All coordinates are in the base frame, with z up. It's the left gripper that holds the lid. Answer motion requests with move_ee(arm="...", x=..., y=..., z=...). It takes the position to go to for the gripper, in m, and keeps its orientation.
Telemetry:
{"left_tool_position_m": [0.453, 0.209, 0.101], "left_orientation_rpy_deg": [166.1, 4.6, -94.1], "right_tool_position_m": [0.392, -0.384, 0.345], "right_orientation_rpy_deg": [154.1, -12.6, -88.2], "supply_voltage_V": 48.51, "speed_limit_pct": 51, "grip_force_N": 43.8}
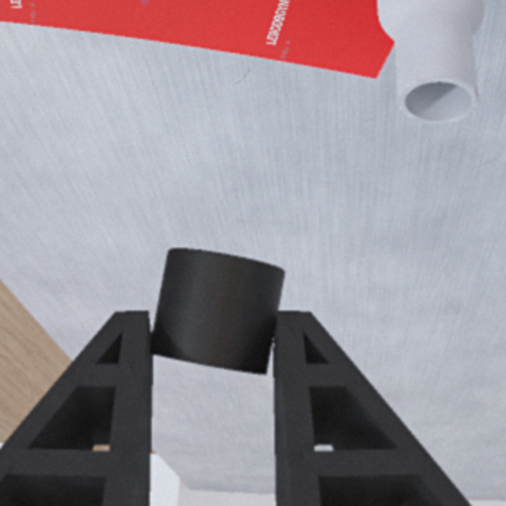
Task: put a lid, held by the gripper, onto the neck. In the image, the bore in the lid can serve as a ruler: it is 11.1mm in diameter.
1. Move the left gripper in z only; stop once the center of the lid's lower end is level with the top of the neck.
move_ee(arm="left", x=0.453, y=0.209, z=0.081)
